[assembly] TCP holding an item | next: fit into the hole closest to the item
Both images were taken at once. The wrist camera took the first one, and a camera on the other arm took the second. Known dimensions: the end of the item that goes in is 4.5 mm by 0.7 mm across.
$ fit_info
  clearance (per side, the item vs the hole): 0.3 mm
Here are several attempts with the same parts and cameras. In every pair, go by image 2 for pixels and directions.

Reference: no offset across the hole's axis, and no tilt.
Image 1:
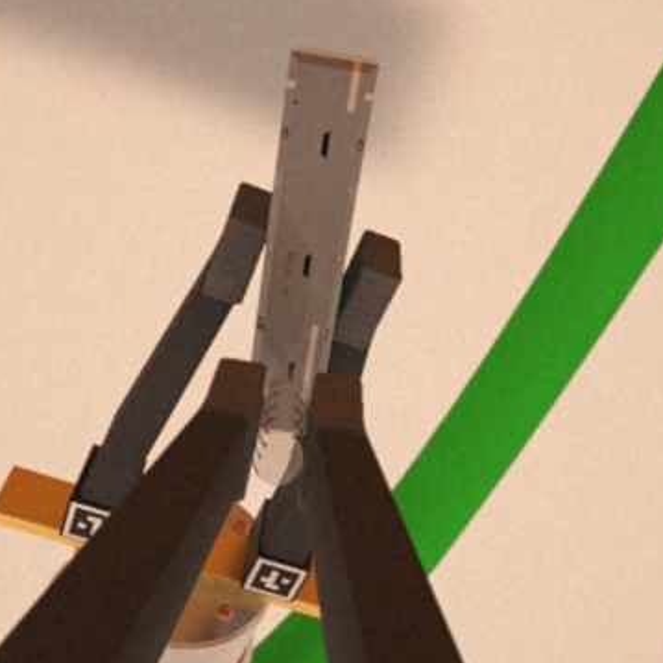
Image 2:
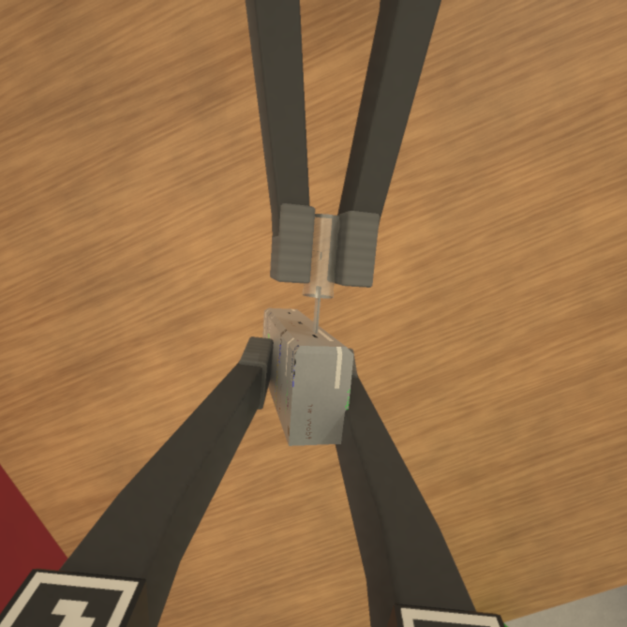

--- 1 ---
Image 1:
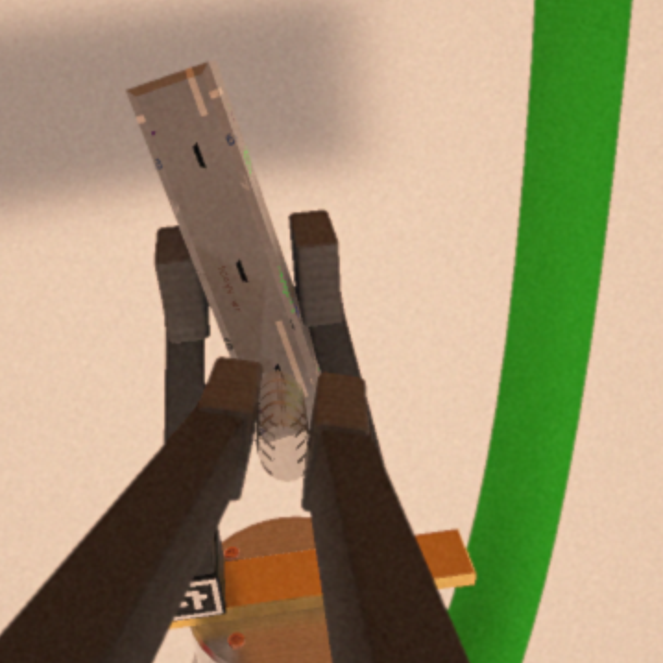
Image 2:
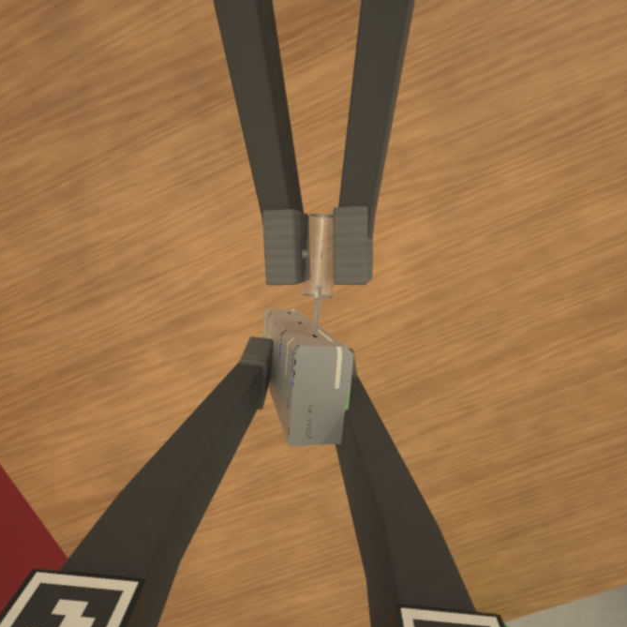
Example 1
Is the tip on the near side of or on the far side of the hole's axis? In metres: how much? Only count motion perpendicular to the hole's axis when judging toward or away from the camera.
Far side, 0.0001 m
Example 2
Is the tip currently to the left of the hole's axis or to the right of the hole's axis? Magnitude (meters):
0.0000 m
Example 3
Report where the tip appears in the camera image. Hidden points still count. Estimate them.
(314, 332)
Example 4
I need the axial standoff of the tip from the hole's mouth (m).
0.0013 m

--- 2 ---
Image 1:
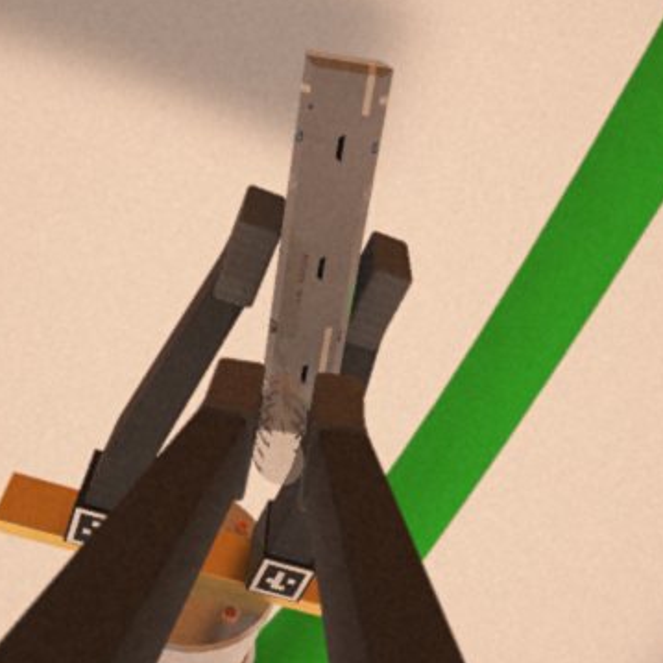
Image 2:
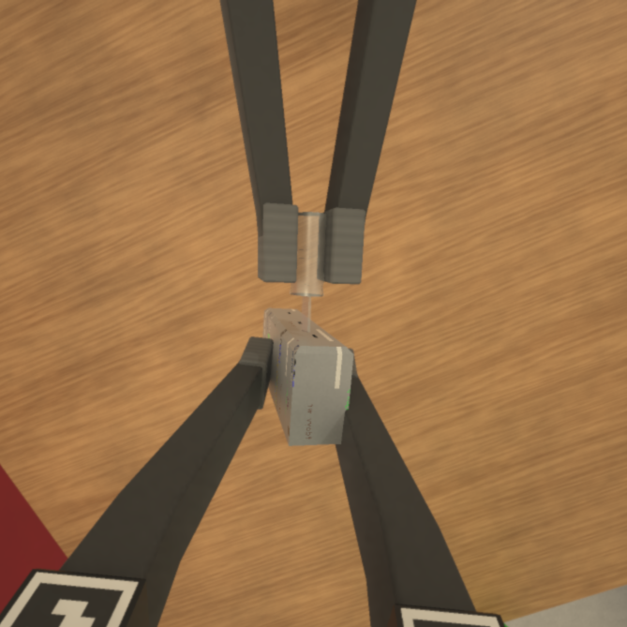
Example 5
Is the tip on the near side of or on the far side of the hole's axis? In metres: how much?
Near side, 0.0007 m
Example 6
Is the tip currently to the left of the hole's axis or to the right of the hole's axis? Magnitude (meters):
Left, 0.0031 m
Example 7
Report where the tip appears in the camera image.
(305, 331)
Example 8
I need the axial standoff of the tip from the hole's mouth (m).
0.0015 m

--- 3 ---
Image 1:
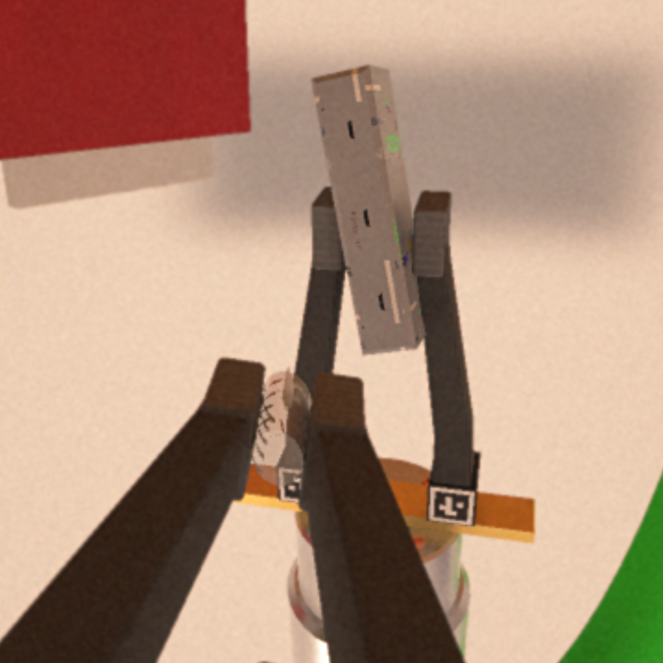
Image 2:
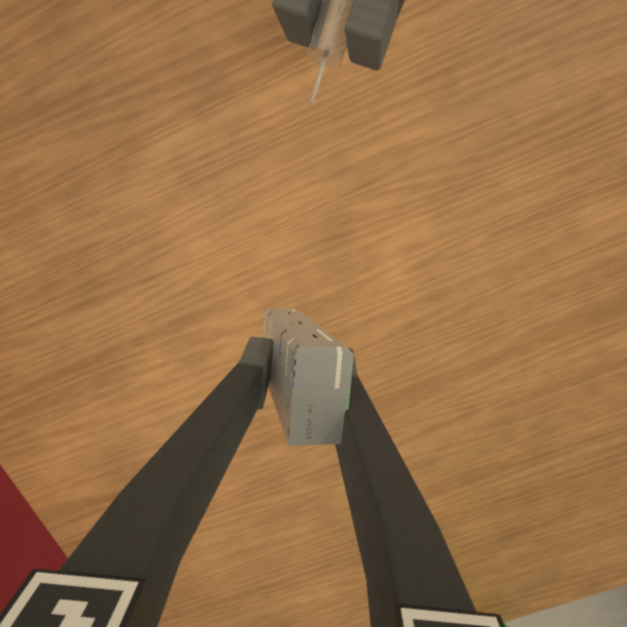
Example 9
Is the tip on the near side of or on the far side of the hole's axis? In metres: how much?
Near side, 0.0018 m
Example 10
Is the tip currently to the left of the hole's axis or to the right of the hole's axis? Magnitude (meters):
Left, 0.0062 m
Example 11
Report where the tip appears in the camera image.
(310, 103)
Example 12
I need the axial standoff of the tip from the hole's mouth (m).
0.0662 m
